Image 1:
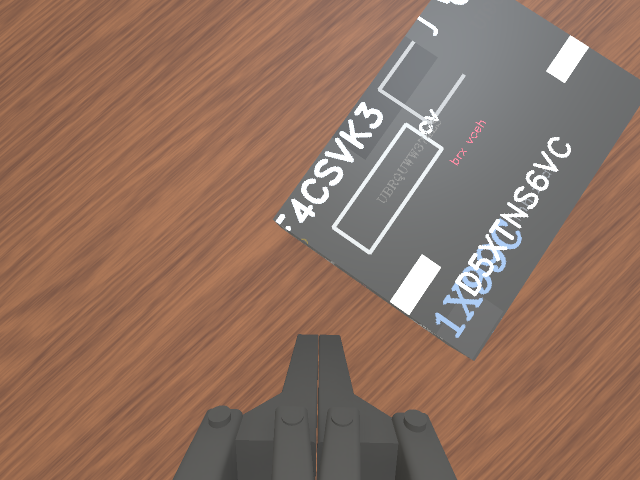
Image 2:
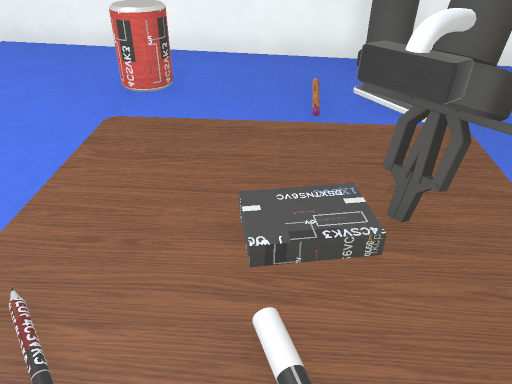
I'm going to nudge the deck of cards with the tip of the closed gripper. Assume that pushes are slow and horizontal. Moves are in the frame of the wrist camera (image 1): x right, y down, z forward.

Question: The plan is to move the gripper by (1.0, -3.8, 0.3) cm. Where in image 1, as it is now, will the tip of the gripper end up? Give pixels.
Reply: (349, 236)

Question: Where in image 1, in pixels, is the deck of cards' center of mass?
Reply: (452, 162)

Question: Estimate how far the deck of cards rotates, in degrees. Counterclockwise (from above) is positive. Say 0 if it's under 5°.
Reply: -9

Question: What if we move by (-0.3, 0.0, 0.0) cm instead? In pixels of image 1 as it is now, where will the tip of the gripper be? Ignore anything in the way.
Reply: (309, 354)
